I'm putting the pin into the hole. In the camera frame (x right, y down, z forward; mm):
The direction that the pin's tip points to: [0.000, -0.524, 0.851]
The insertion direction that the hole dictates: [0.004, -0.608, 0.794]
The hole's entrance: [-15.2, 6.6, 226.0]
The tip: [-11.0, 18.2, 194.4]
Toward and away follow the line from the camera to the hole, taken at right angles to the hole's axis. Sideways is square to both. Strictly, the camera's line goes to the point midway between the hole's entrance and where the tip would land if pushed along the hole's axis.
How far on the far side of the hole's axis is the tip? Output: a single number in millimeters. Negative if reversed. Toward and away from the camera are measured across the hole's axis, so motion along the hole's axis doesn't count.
-10
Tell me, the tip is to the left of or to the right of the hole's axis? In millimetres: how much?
right, 3 mm
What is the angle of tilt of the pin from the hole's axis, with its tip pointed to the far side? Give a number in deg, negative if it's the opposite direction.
6
